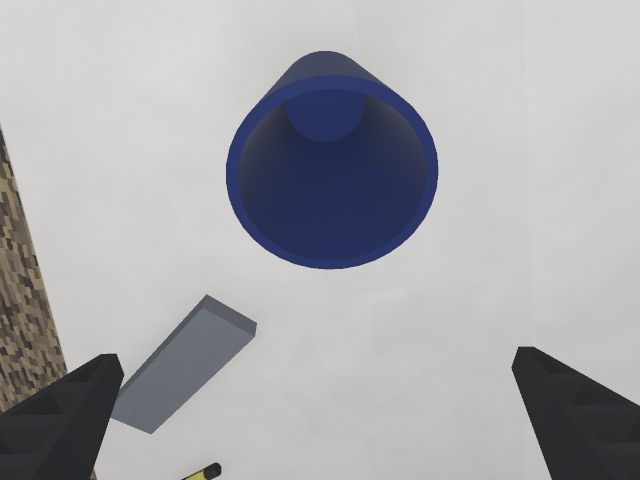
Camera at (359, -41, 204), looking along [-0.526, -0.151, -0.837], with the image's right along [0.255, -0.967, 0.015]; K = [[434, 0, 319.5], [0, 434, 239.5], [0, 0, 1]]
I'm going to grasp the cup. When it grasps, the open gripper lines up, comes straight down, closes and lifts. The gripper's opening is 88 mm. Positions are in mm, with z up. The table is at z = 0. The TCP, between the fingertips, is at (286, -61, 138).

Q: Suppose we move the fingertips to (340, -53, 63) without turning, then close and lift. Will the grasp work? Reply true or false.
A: false
